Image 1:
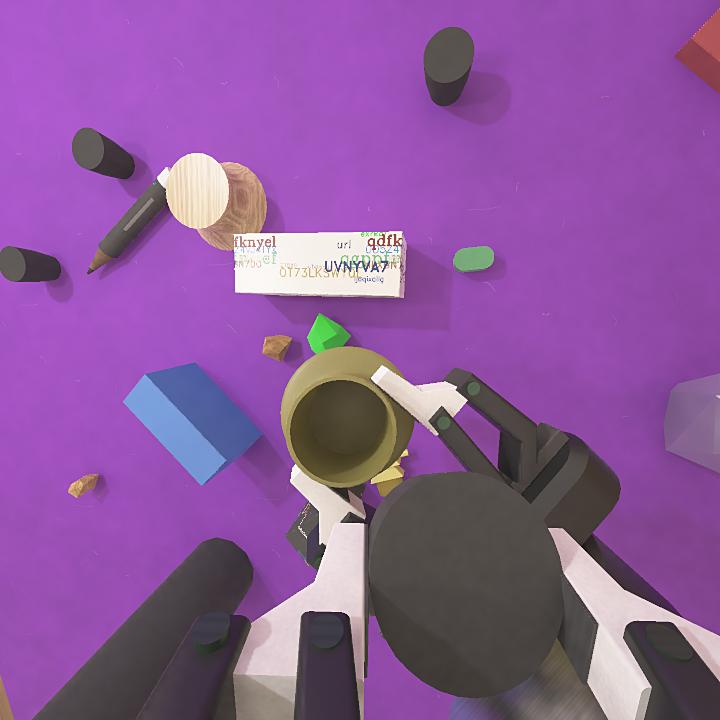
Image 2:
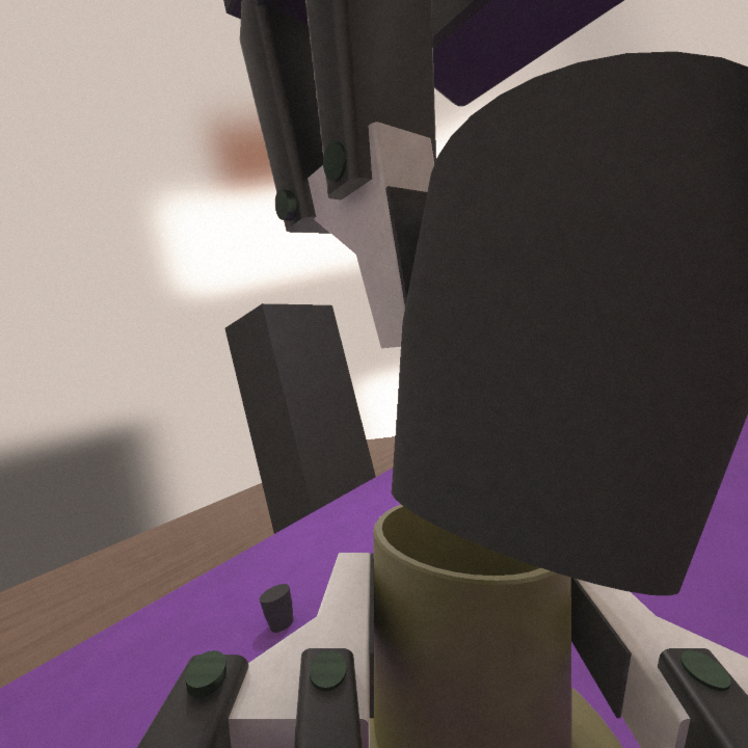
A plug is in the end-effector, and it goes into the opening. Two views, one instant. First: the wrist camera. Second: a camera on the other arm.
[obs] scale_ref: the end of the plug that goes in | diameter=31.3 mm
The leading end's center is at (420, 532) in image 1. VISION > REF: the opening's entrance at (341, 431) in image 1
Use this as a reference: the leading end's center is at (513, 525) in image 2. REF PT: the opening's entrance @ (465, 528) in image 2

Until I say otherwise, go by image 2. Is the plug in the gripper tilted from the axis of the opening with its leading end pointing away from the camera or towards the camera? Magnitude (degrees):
11 deg towards
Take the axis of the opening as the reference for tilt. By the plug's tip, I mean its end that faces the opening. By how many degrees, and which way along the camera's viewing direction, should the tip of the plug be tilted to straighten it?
11° away from the camera
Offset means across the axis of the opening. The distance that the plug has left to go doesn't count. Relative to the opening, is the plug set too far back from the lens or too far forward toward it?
Too far forward toward the lens, 32.2 mm.
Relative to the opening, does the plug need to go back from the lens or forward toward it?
Back from the lens, 32.2 mm.
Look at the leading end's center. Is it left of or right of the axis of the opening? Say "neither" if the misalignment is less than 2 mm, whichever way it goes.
Right
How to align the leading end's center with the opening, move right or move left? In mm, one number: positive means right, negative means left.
-6.1
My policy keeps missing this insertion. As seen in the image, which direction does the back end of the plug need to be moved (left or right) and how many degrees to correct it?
Left, 12 degrees
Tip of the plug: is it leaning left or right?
Left.
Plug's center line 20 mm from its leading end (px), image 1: (441, 551)
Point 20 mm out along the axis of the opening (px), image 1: (335, 446)
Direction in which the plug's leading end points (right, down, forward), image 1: [-0.06, 0.28, 0.96]
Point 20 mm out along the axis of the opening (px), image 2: (465, 424)
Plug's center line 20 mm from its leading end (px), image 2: (550, 335)
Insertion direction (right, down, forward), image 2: [0.00, 1.00, -0.01]
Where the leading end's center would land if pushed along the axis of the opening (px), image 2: (514, 669)
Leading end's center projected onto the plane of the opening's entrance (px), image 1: (412, 510)
